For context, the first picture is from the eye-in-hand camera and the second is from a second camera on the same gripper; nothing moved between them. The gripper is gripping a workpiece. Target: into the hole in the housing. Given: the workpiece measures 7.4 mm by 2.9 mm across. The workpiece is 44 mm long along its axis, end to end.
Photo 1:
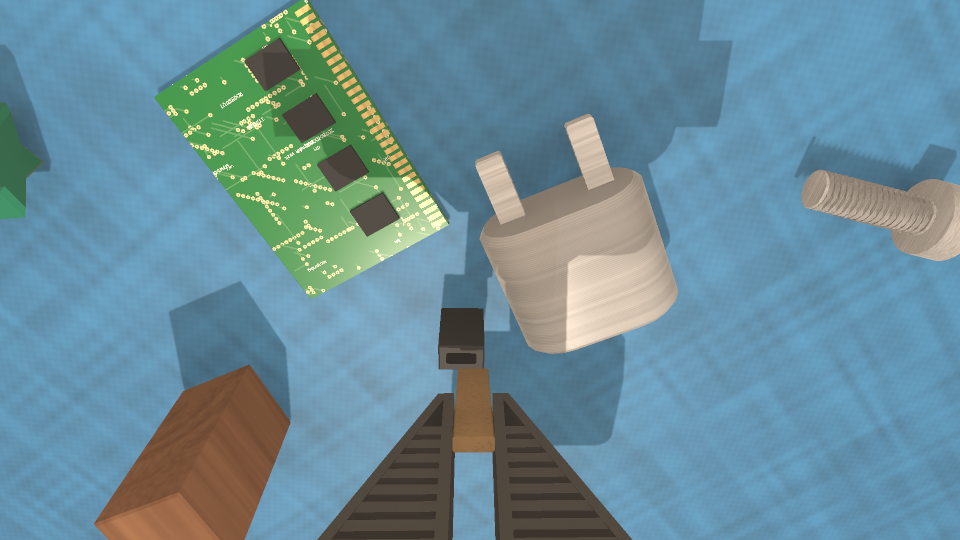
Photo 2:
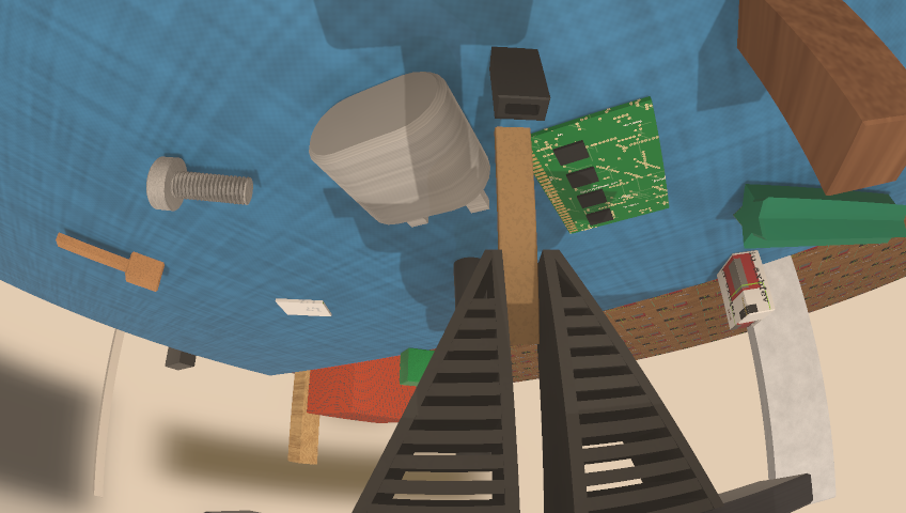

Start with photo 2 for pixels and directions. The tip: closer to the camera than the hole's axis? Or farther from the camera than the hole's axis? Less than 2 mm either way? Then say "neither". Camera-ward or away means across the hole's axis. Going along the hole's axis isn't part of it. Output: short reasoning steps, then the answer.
Photo 2: tip at (512, 130), hole at (522, 109)
Photo 1: tip at (473, 374), hole at (461, 358)
Let g be the gap along the axis, d the offset away from photo 2's camera, and s the offset to the right in photo 2
s ≈ -2.9 mm
In photo 2 it looks 4.1 mm out along the axis: 0.68 g + 0.74 d + 0.02 s = 4.1
In photo 1 it looks 3.7 mm out along the axis: 0.55 g - 0.81 d + 0.21 s = 3.7
Solving: g = 6.8 mm, d = -0.7 mm
=> neither
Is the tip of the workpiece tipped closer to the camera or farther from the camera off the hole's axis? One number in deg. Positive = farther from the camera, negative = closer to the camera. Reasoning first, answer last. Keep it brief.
If it were straight, the workpiece would be seen about 45° from end-on
It's seen about 64° from end-on
Its tail end leans 64 - 45 = 19° farther from the camera, so its tip points closer to the camera
=> -19
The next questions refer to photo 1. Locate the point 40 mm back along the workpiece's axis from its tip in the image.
(473, 436)
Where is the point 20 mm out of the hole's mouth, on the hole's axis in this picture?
(460, 408)
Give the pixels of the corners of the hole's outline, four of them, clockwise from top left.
(445, 353), (476, 353), (476, 364), (446, 363)
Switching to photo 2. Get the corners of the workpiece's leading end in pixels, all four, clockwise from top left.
(495, 126), (530, 127), (528, 133), (493, 132)
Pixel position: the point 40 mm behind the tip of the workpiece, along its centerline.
(519, 325)
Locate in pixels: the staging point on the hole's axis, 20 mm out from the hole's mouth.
(533, 179)
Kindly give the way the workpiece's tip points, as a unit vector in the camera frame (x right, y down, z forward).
[0.00, -0.99, 0.15]
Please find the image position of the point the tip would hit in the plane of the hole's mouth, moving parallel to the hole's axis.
(509, 108)
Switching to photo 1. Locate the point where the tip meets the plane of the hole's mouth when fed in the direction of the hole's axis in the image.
(472, 358)
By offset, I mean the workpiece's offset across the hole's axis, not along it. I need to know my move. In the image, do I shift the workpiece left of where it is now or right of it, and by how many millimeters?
Left of it, 2.9 mm
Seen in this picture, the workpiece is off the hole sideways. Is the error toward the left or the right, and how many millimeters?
Toward the right, 2.9 mm
